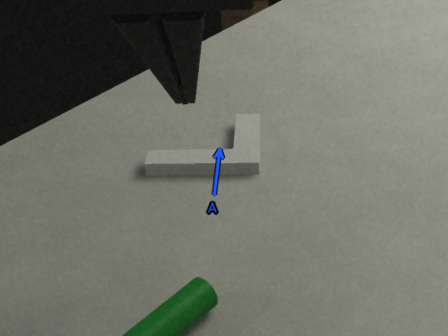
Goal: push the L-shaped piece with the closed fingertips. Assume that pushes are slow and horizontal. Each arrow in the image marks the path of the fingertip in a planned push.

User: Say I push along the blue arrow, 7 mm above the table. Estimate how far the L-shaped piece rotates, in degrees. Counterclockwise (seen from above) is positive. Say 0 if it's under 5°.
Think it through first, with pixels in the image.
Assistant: The push goes from (214, 194) to (219, 149).
In the image, it goes mostly up.
The center of mass is at (221, 151).
The push's line passes through the center of mass.
Pushing up, through the center of mass, slides it with almost no turn.
Answer: 0
